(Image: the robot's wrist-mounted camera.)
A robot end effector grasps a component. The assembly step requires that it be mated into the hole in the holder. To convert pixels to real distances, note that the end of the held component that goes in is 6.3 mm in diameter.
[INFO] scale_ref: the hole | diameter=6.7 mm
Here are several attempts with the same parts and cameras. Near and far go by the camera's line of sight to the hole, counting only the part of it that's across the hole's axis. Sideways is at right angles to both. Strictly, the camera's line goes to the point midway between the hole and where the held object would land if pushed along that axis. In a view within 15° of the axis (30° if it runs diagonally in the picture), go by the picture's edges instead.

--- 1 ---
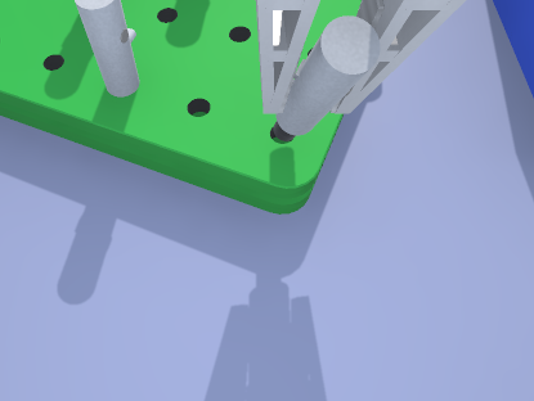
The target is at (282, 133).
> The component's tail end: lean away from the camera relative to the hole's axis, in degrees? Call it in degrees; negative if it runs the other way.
-14
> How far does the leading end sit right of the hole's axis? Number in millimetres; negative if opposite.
0
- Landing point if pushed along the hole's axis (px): (283, 138)

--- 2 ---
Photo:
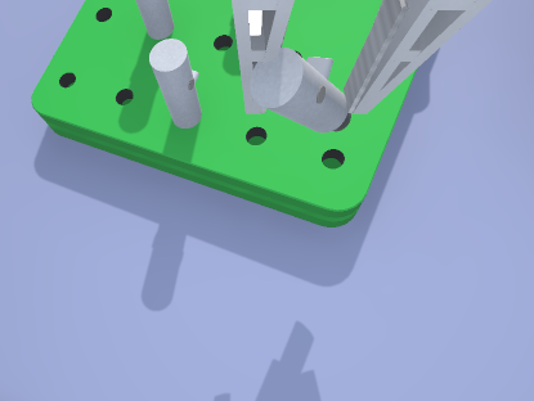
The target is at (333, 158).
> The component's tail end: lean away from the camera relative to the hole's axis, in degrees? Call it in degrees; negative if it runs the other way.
-26
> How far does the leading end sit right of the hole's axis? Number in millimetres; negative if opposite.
-2
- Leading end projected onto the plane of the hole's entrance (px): (327, 159)

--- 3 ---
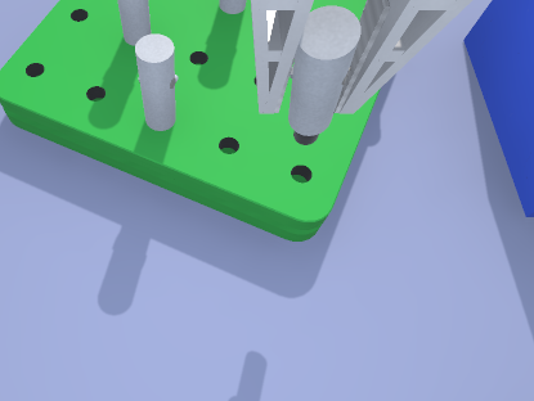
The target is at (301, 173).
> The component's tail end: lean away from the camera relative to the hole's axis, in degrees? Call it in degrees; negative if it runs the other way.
-14
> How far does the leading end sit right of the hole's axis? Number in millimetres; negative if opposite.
-3
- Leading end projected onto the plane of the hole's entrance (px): (286, 182)

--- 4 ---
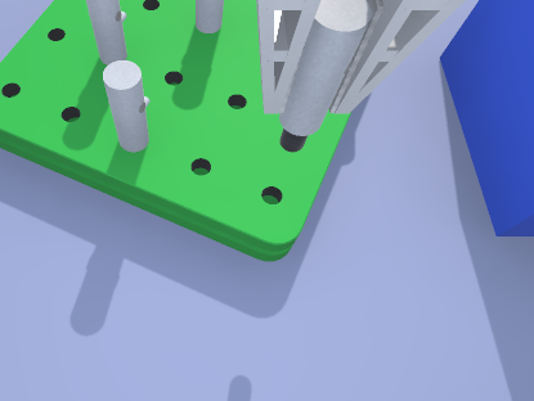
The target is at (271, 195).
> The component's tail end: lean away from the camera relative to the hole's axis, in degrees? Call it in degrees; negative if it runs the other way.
0
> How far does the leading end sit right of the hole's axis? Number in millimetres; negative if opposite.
0
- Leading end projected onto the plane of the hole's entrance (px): (271, 195)

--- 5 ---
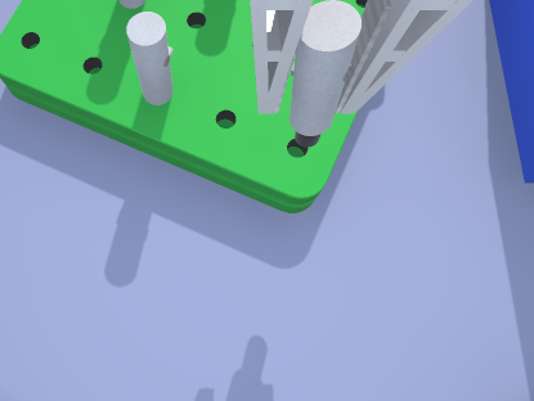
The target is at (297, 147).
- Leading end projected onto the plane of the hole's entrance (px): (289, 174)

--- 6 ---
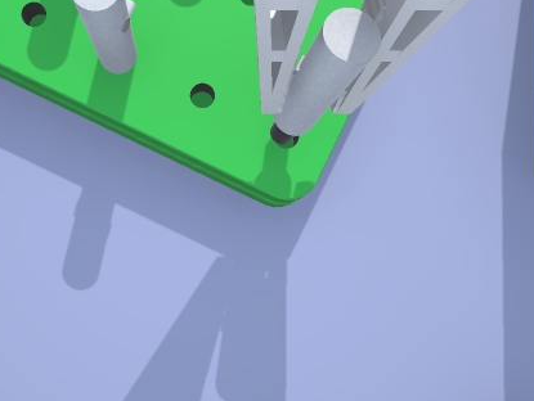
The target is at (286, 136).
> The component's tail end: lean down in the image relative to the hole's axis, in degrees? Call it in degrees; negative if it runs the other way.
-9
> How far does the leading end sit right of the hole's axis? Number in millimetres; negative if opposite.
-2
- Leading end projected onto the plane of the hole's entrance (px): (279, 136)

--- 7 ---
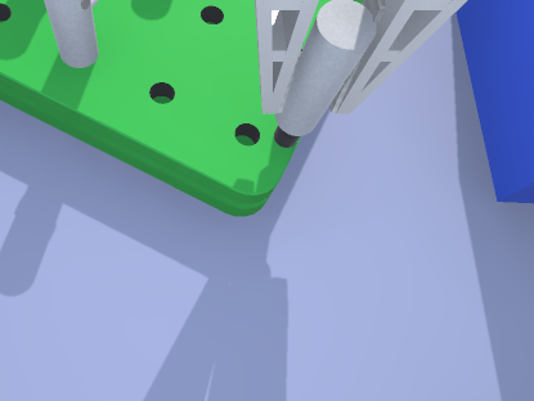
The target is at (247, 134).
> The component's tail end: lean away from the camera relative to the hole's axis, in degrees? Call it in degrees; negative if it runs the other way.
-2
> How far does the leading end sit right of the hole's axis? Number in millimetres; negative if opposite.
9
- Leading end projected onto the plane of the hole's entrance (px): (285, 138)

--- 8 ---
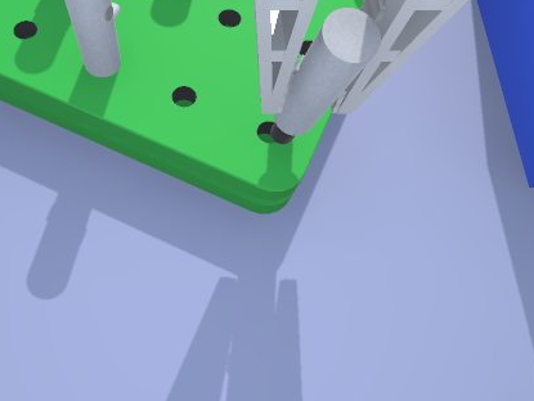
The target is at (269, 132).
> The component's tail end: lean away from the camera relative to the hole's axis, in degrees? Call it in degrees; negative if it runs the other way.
-6
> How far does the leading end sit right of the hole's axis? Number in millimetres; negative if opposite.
3
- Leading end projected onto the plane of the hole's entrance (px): (281, 134)
